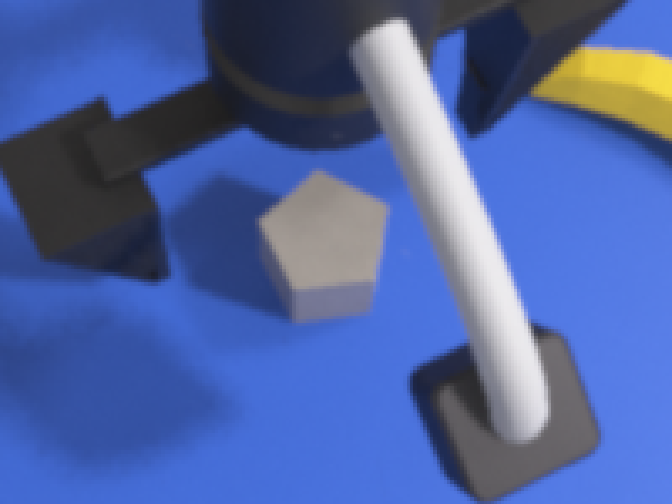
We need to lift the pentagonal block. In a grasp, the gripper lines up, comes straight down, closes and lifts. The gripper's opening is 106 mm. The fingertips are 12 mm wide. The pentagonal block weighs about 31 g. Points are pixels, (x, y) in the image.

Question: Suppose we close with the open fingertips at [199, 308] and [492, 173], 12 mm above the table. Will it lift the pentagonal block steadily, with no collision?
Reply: Yes
